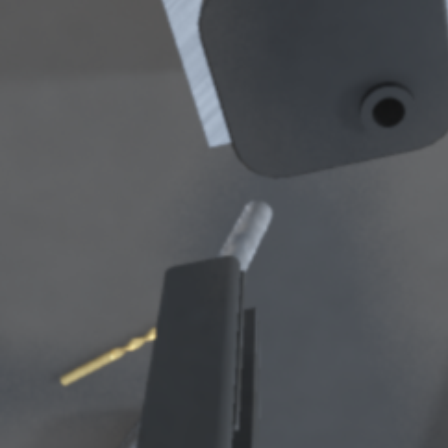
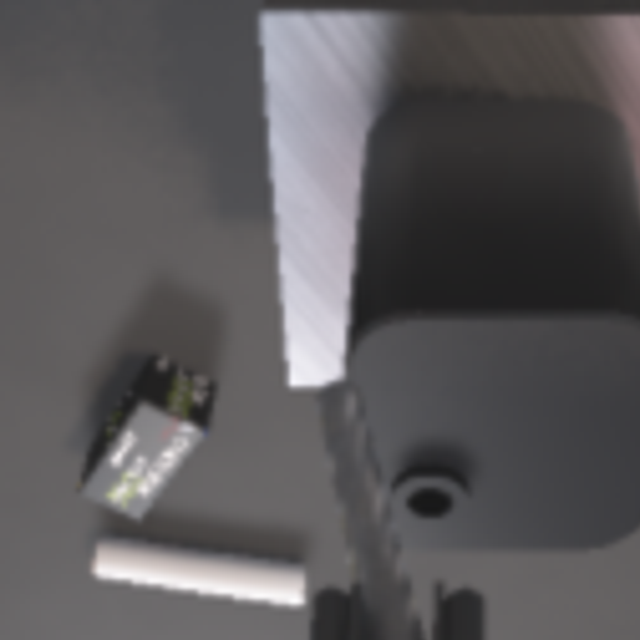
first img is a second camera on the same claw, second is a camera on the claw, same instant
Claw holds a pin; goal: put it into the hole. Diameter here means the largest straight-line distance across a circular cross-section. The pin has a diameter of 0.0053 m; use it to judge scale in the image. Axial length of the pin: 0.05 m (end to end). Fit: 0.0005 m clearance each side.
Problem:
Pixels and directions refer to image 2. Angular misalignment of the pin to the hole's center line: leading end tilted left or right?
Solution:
Left
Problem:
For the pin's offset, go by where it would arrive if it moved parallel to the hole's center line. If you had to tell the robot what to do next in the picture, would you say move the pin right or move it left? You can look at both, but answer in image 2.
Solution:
I'd say move it right.
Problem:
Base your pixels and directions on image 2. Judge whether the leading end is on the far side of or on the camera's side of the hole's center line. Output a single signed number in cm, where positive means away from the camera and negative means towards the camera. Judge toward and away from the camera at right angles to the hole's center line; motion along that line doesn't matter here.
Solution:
-2.72
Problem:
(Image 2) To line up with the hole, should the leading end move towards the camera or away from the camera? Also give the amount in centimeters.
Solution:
Away, 2.72 cm
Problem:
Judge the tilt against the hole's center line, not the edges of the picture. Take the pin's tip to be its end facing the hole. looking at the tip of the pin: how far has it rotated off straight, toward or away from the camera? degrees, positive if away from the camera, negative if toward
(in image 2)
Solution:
+9.1°
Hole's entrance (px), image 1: (388, 112)
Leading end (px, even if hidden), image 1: (258, 211)
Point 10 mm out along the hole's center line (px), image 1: (394, 137)
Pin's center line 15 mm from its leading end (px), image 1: (241, 244)
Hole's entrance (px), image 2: (430, 503)
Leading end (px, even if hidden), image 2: (338, 394)
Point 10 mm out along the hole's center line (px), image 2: (429, 559)
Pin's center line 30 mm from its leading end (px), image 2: (377, 563)
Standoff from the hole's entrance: 0.83 cm
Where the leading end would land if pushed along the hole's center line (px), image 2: (342, 347)
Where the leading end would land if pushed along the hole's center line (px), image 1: (259, 189)
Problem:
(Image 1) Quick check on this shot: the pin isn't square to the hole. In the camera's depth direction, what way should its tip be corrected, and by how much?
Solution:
Toward the camera, 10.3°
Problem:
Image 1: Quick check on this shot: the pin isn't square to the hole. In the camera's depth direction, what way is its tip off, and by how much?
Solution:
Away from the camera, 10.3°
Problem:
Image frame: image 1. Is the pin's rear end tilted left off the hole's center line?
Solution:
Yes
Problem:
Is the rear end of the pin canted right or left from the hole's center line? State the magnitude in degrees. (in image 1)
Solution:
Left, 9.7 degrees
